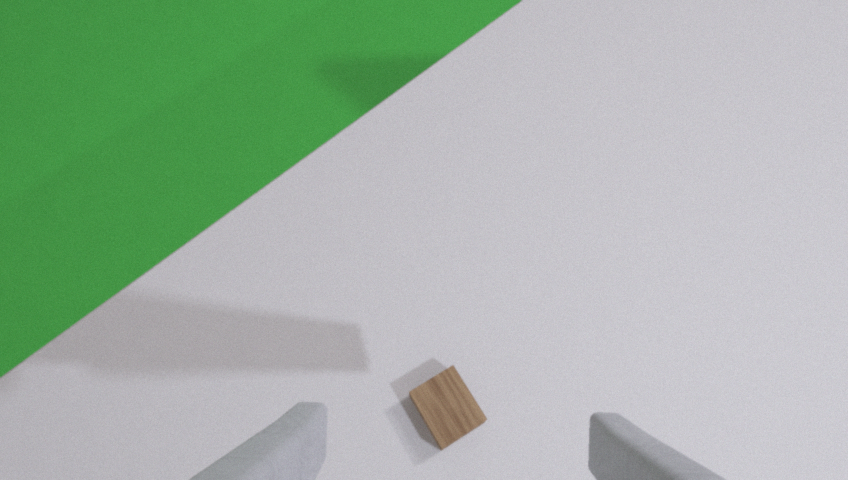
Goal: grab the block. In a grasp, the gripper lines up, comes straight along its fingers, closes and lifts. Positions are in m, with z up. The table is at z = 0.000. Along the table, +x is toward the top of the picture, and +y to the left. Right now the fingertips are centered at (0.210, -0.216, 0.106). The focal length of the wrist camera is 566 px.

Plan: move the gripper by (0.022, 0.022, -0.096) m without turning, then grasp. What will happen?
A finger hits the block on the way in.

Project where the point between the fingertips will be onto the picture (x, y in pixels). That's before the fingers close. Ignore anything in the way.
(393, 410)

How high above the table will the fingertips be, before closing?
0.010 m

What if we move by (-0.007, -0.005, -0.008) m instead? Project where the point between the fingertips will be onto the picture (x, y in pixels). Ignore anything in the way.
(472, 468)
